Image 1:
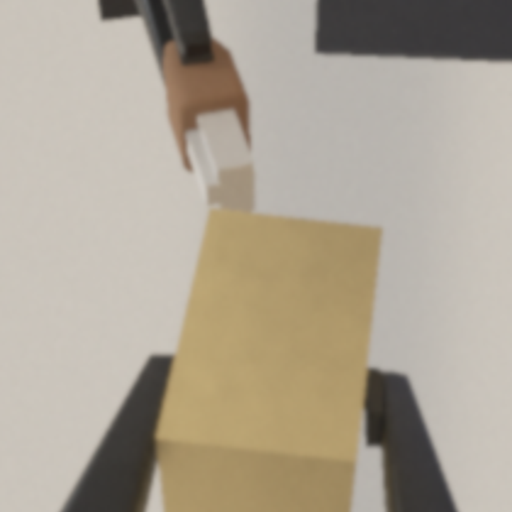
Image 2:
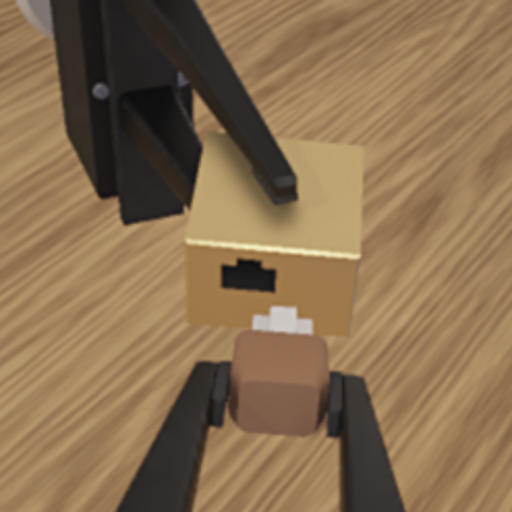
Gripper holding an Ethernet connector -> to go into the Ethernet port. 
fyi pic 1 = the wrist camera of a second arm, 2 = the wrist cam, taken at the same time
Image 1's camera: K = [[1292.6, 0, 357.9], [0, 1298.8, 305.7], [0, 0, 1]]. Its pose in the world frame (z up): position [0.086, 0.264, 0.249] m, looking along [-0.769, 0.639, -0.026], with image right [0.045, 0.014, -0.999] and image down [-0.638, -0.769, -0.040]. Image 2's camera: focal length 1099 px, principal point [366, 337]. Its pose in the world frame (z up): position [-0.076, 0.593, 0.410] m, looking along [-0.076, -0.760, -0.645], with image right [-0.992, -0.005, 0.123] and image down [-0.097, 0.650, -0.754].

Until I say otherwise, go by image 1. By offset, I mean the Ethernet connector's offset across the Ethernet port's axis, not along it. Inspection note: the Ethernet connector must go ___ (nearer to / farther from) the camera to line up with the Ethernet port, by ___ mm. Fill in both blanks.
Nearer to, 10 mm
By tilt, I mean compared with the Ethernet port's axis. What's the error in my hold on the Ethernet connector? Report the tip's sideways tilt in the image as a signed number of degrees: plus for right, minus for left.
22°
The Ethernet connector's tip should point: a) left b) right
a
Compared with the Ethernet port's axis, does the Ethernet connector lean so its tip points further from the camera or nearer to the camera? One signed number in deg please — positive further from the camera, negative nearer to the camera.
-5
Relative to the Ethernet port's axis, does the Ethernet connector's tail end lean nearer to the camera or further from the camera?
Further
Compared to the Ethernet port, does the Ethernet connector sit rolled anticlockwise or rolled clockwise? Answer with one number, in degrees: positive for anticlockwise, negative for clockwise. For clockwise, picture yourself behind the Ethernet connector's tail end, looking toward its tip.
-1
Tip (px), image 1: [236, 191]
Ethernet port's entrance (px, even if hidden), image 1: [272, 275]
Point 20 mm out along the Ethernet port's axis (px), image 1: [288, 185]
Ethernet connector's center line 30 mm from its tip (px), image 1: [198, 84]
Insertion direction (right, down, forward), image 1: [-0.09, 0.76, -0.64]
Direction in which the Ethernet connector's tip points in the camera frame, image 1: [0.30, 0.73, -0.62]
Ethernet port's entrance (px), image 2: [248, 278]
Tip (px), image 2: [281, 332]
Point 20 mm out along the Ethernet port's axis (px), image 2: [239, 342]
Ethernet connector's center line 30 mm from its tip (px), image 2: [278, 396]
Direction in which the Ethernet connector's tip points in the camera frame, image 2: [-0.05, -0.38, 0.92]
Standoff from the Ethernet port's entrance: 0.026 m
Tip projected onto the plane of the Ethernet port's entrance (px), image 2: [289, 249]
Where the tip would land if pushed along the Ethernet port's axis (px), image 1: [212, 304]
